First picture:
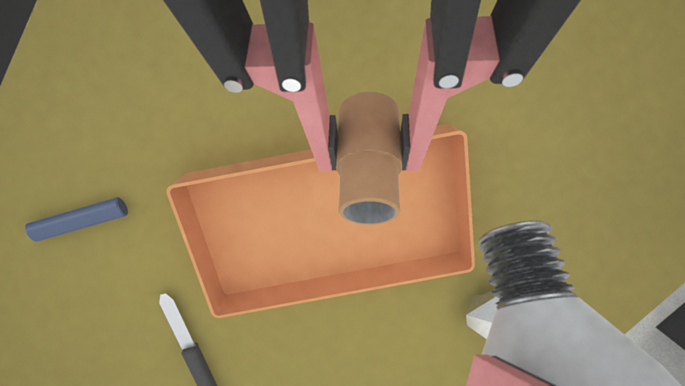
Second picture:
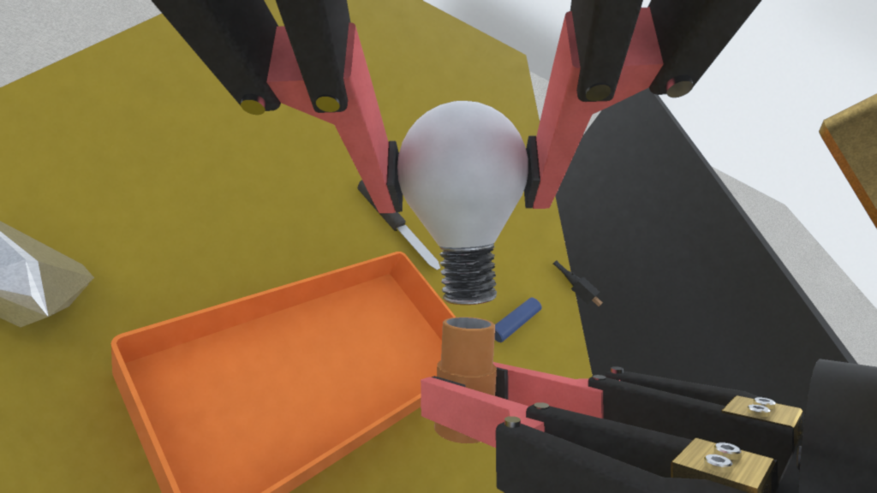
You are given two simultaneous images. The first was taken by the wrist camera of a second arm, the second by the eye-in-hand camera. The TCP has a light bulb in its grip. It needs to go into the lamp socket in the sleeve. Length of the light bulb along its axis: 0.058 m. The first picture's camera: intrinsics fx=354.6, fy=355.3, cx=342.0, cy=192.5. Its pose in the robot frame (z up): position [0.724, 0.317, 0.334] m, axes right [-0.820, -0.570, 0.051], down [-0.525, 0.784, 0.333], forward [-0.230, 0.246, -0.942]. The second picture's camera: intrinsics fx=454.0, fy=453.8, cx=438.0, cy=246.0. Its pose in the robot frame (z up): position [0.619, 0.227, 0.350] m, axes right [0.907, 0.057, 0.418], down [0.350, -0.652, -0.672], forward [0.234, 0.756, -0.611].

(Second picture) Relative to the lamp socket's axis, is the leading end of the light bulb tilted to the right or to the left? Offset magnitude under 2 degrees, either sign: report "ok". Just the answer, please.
right
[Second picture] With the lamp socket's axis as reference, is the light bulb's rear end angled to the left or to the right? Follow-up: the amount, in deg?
left, 6 degrees
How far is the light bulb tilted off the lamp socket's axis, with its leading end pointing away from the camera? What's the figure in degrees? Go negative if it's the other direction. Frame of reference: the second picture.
+4
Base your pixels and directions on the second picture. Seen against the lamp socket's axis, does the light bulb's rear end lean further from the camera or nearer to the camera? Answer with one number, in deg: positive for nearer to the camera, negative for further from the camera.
+4
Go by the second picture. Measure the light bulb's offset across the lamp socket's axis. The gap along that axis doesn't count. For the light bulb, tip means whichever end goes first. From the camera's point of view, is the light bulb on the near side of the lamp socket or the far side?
The near side.
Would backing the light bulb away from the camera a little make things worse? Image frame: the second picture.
No
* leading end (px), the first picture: (512, 233)
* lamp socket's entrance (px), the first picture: (369, 213)
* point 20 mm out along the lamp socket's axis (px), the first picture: (369, 269)
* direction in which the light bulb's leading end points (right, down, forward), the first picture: [-0.09, -0.89, 0.45]
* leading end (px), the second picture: (469, 298)
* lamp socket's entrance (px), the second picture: (468, 322)
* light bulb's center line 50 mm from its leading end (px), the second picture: (460, 130)
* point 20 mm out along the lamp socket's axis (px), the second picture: (471, 274)
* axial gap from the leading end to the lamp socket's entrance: 19.0 mm
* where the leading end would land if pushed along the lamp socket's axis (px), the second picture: (466, 358)
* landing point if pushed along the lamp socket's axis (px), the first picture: (498, 166)
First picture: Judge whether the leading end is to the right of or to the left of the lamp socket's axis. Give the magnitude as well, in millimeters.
right, 39.2 mm
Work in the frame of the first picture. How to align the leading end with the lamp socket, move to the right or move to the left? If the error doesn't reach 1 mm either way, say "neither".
left
